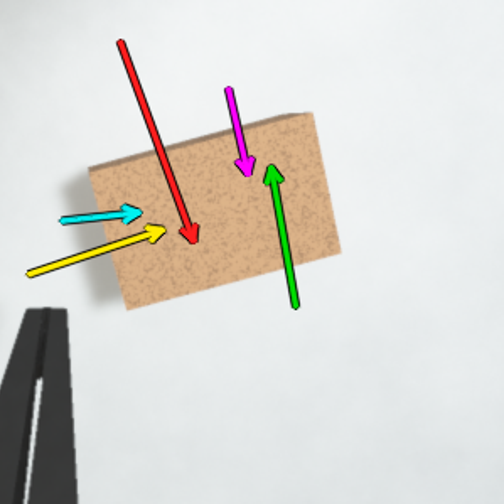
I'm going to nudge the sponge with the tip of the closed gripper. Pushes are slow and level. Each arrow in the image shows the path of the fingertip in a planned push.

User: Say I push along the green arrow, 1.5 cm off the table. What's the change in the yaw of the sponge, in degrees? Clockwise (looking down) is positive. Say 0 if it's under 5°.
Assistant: -36
